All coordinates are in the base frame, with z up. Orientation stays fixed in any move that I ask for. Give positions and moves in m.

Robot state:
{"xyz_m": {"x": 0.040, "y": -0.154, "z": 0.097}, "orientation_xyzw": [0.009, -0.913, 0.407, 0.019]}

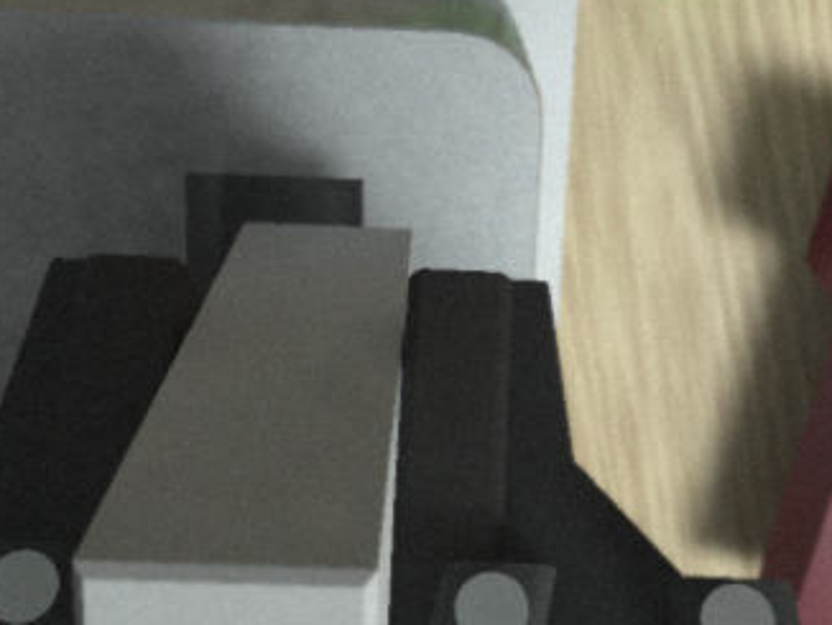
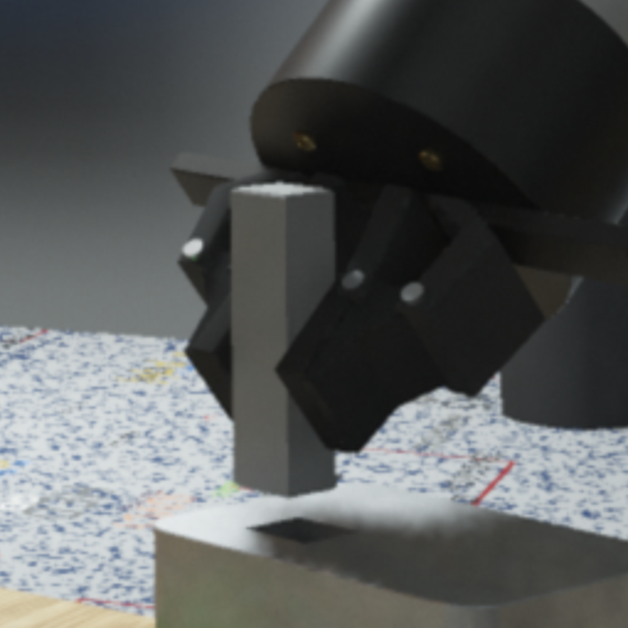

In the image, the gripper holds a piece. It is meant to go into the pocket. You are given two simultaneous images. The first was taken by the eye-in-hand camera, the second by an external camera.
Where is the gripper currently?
{"x": 0.040, "y": -0.154, "z": 0.097}
